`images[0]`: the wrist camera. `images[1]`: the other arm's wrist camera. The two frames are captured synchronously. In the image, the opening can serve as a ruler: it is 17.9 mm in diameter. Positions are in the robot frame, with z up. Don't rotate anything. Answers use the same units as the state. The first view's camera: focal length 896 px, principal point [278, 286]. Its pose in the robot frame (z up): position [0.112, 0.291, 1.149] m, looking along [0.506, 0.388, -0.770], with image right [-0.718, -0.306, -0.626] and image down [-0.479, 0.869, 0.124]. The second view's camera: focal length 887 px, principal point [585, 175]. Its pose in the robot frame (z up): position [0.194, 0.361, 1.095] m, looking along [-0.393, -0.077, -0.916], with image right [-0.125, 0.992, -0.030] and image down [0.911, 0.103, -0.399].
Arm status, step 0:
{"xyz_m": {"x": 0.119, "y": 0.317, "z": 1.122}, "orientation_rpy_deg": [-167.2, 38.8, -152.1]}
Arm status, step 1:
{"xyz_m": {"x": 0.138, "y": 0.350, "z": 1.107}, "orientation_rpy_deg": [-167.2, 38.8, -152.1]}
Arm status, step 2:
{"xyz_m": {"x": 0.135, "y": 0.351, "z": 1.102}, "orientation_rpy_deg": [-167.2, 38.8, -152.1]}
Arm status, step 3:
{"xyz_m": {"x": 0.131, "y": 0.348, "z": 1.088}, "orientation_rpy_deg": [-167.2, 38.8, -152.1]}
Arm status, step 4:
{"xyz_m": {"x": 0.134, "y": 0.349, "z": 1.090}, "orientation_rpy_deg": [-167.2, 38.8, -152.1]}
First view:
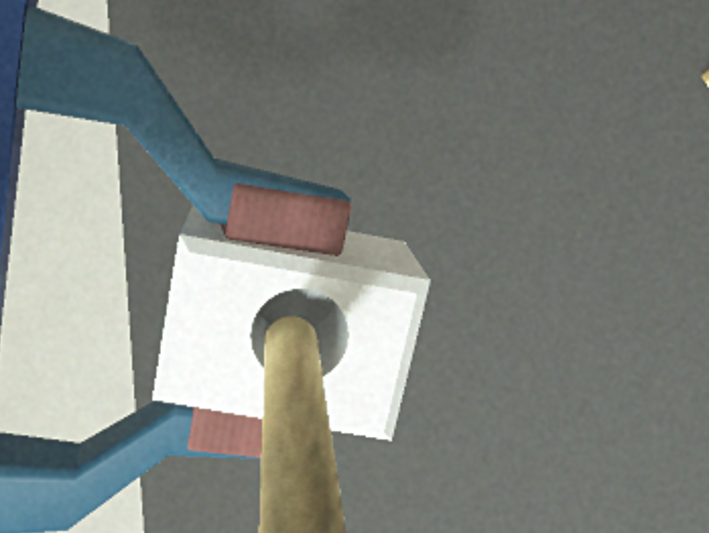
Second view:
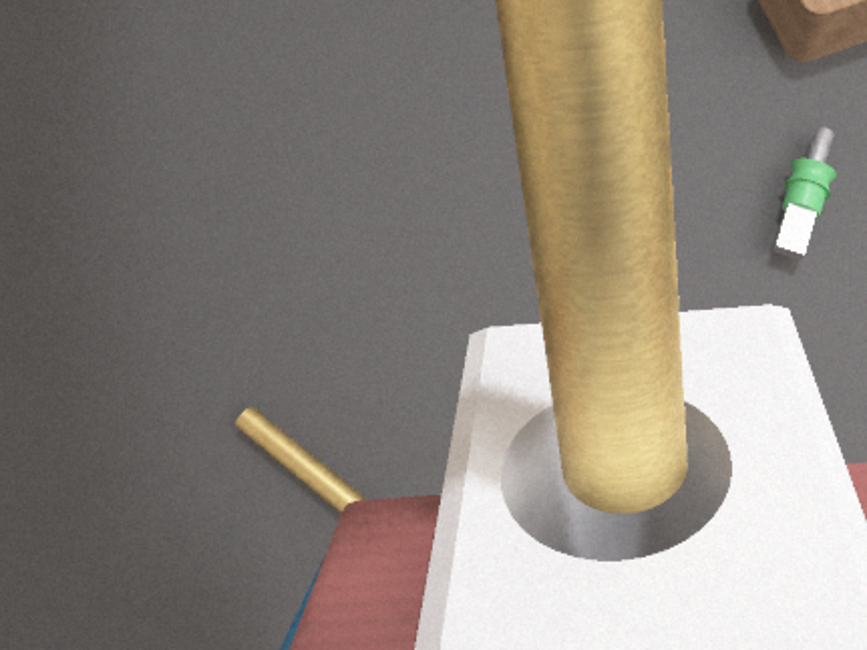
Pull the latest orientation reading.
[-167.2, 38.8, -152.1]
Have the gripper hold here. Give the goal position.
{"x": 0.134, "y": 0.349, "z": 1.090}
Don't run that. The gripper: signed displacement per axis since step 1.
{"x": -0.004, "y": -0.001, "z": -0.017}
